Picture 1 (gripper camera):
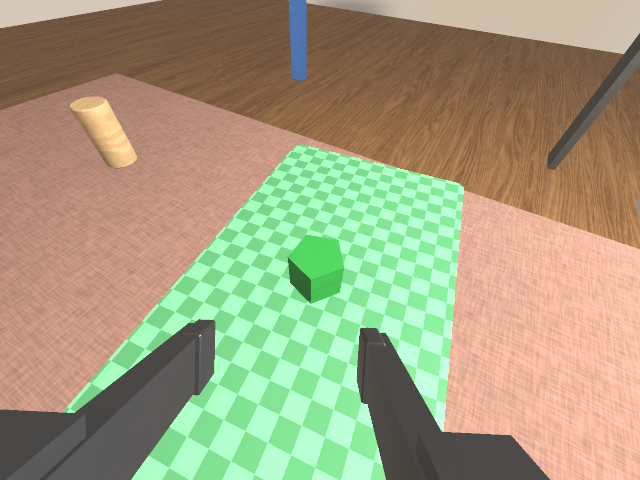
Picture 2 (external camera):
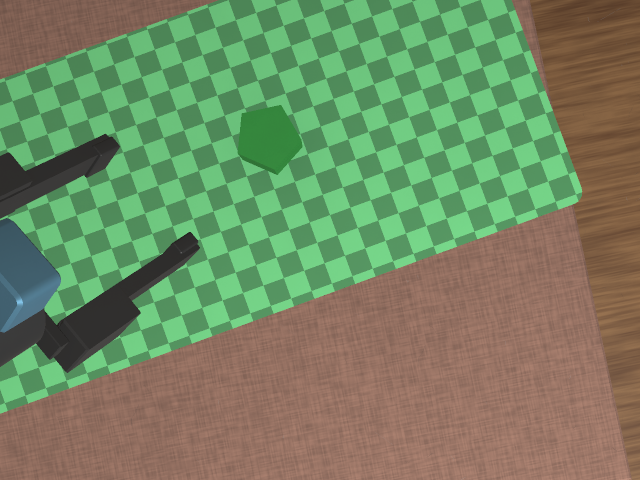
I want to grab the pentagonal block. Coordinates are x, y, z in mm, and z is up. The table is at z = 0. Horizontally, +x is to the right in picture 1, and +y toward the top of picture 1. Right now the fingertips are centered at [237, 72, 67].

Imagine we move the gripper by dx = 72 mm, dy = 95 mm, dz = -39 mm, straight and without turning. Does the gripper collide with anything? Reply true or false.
true

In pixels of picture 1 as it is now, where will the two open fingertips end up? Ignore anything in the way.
[352, 241] and [432, 245]

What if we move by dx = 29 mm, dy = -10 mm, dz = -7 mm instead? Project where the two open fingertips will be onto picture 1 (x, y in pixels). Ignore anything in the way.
[281, 376] and [423, 384]

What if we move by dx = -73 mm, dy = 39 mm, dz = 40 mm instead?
[33, 214] and [184, 222]

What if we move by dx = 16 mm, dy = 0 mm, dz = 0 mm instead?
[252, 347] and [394, 354]

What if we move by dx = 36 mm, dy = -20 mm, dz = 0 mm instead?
[295, 398] and [453, 406]
